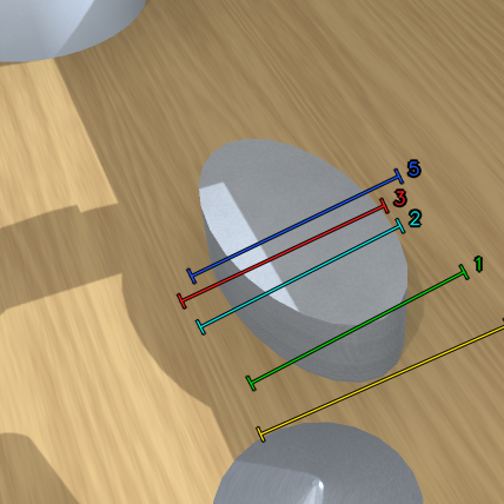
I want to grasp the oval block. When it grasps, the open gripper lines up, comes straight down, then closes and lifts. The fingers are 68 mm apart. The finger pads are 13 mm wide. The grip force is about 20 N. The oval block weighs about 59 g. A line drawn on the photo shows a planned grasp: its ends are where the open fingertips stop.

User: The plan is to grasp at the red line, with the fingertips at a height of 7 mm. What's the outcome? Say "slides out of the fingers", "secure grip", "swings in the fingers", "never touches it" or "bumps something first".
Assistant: secure grip
